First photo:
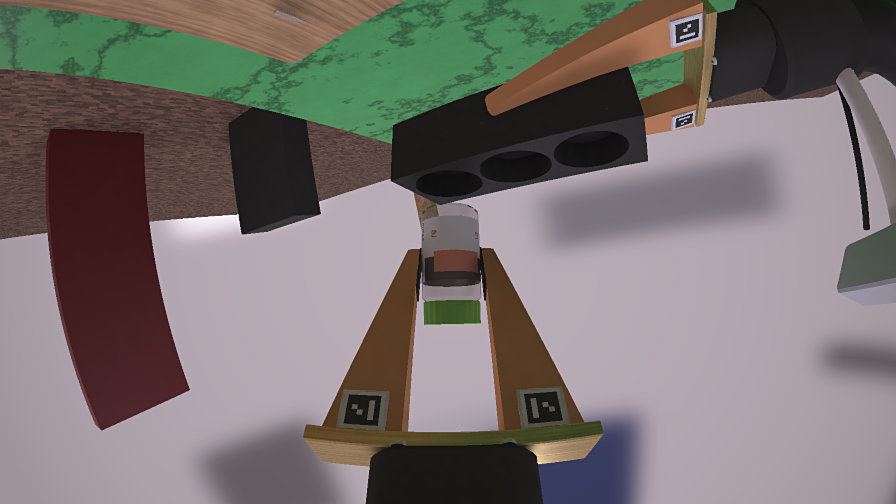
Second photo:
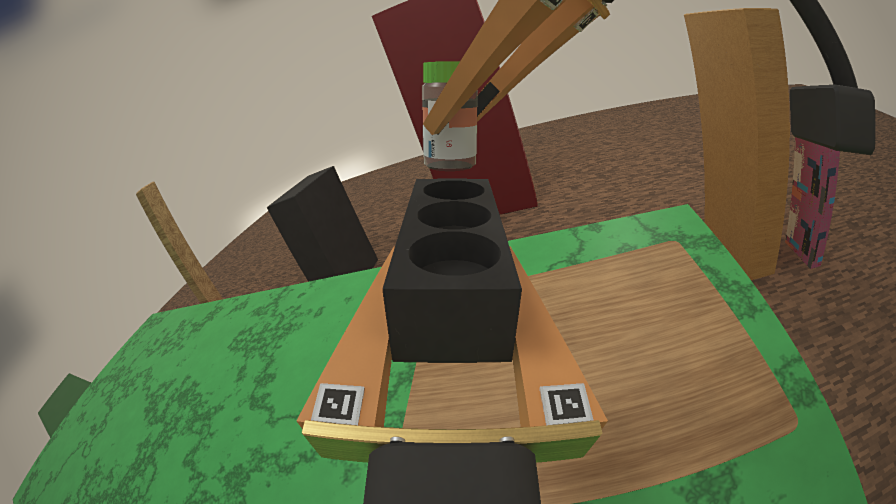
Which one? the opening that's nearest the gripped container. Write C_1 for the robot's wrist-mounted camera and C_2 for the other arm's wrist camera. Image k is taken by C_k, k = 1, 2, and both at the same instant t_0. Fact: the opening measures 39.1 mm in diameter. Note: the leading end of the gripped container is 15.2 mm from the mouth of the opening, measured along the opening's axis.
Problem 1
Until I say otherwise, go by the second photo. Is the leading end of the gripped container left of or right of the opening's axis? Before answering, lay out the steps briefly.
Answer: Leading end at (449, 165), opening at (453, 189)
Gap along the axis ≈ 15.2 mm
Pushed straight in, it lands at (449, 188)
Its miss has a component of 3.9 px left
Scale that way ≈ 1.58 px/mm
Offset = 3.9 / 1.58 = 2.5 mm
Final answer: Left
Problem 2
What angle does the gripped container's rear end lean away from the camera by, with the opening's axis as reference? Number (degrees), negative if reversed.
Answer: 0
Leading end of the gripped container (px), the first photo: (449, 211)
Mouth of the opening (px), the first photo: (449, 184)
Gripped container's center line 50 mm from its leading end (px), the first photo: (451, 299)
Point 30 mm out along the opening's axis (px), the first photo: (450, 234)
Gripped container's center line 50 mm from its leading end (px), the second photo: (449, 85)
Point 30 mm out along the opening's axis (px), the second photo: (453, 142)
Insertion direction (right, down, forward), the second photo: [0.00, 0.88, 0.48]
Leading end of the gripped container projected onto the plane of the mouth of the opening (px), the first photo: (449, 186)
